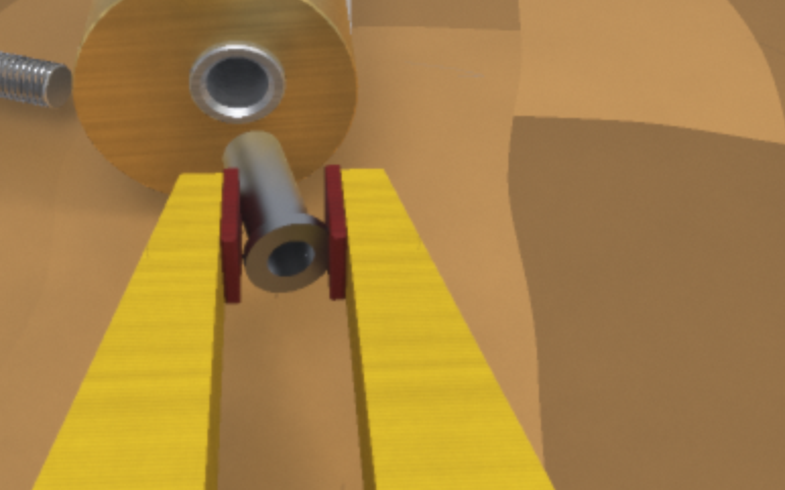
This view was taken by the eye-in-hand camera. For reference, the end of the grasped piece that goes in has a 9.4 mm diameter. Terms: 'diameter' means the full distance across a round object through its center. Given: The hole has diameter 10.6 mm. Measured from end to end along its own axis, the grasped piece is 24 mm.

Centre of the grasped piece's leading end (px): [252, 155]
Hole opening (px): [237, 86]
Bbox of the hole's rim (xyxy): [205, 60, 268, 112]
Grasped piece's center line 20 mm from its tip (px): [284, 241]
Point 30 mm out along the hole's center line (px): [232, 209]
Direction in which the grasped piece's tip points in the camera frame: [-0.27, -0.52, 0.81]
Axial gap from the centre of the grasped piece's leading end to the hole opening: 15.2 mm
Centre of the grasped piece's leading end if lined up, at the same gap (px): [235, 143]
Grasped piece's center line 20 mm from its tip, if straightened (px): [251, 247]
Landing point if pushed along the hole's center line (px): [253, 98]
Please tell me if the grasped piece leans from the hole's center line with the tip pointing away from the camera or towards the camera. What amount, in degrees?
Away, 2°
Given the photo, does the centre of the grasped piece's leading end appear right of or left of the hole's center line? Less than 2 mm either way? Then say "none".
Right
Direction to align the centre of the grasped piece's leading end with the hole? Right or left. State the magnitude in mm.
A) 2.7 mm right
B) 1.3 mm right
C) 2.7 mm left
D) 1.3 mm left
C
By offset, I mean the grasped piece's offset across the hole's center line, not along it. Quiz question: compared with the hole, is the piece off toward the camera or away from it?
Away from it
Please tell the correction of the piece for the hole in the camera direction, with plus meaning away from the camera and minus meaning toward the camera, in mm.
-2.2 mm
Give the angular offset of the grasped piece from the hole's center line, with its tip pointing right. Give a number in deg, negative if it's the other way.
-13
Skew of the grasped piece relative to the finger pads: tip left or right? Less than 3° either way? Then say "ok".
Left
